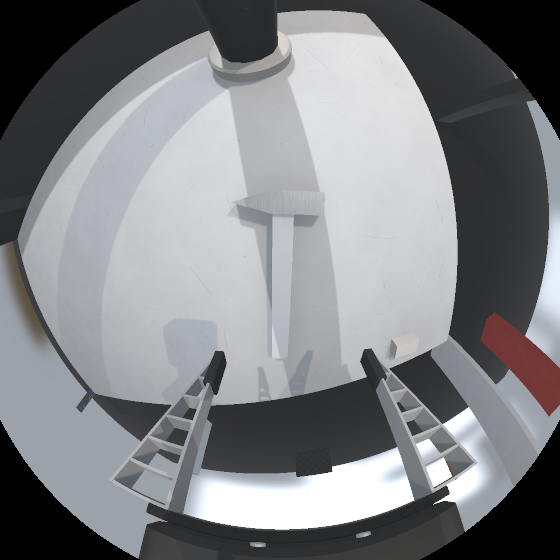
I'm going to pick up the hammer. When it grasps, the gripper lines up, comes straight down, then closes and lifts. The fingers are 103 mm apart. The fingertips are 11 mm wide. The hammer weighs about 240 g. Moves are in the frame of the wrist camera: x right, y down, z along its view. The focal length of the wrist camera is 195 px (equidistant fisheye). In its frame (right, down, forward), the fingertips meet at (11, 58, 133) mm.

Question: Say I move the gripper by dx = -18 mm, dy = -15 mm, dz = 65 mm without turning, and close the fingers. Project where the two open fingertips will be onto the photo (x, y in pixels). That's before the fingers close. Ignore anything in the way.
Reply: (225, 319) and (322, 320)

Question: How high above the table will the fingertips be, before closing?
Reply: 20 mm

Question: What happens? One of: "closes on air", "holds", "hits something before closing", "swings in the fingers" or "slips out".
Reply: closes on air

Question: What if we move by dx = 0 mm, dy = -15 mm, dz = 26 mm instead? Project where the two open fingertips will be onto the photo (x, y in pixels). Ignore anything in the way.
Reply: (232, 330) and (351, 329)

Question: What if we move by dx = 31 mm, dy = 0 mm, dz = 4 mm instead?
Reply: (267, 357) and (392, 349)
